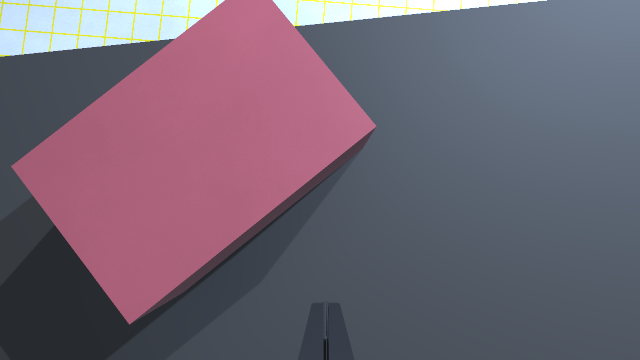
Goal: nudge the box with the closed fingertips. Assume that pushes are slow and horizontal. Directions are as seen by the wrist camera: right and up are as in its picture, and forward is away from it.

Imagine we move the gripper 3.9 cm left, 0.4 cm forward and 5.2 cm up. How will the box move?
It slides along with almost no turn.
